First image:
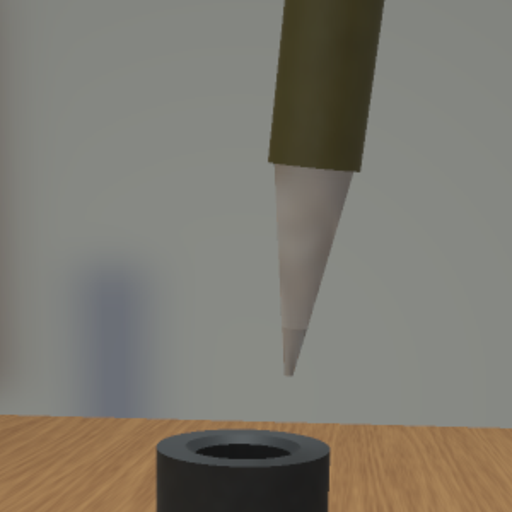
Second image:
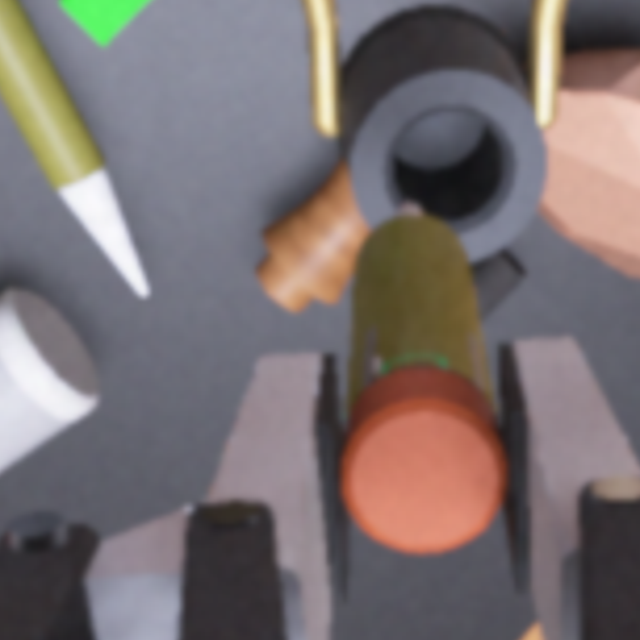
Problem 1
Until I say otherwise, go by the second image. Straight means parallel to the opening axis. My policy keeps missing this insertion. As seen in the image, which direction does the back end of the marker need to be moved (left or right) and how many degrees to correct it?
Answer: Right, 2 degrees

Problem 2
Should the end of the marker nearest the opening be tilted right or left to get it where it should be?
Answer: left

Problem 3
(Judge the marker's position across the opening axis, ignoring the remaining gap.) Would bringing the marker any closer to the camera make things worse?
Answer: Yes

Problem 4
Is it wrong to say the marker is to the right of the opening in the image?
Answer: Yes

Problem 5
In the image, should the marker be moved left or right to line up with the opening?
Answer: Right

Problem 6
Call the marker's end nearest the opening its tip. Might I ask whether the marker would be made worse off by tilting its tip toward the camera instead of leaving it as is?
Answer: No
